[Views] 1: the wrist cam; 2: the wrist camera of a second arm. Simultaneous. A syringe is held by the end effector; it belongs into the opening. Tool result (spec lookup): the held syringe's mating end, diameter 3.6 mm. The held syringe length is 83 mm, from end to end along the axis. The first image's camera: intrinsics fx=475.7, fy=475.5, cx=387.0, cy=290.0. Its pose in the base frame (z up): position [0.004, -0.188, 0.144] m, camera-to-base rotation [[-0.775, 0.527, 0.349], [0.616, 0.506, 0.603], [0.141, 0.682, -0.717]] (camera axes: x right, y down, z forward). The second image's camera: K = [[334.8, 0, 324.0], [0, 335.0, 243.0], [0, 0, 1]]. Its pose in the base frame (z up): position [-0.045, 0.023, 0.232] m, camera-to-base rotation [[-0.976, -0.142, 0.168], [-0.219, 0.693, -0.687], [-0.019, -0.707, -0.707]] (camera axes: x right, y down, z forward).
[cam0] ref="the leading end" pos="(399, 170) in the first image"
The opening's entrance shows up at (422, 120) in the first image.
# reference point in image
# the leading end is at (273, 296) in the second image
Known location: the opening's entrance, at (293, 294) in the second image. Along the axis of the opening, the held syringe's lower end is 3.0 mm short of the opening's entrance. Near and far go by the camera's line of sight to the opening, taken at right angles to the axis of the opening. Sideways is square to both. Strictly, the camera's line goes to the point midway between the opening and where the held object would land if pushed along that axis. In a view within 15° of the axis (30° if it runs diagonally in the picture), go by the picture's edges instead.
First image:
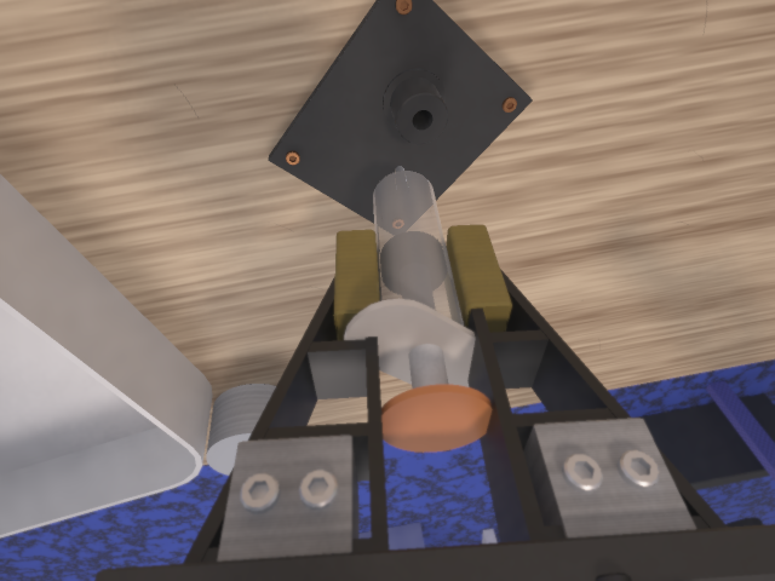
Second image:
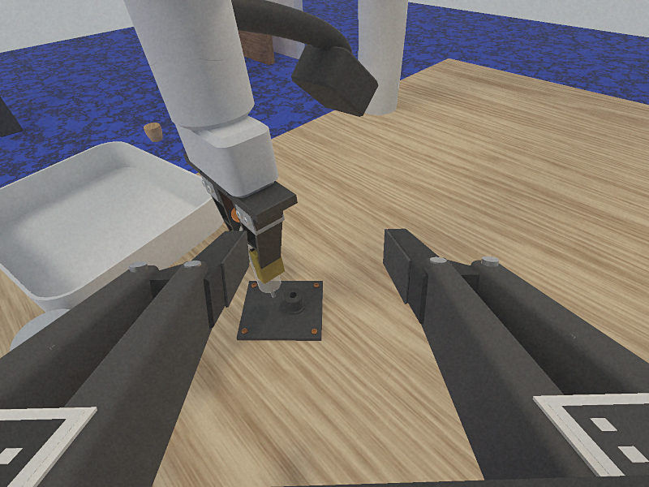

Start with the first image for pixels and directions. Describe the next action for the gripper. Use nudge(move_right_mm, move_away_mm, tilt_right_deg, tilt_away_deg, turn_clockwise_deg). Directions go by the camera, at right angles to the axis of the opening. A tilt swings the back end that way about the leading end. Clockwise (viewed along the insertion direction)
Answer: nudge(11.2, -10.1, 5, 0, 0)
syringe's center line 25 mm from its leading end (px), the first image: (406, 221)
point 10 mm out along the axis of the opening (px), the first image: (429, 136)
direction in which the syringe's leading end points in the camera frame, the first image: [-0.06, -0.71, 0.71]
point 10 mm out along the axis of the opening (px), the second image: (292, 287)
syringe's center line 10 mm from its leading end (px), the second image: (271, 287)
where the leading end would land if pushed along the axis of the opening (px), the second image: (274, 298)
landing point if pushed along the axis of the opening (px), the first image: (398, 165)

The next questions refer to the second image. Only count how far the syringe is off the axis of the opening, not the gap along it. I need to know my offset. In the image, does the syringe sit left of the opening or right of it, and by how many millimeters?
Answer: Left of it, 15.1 mm
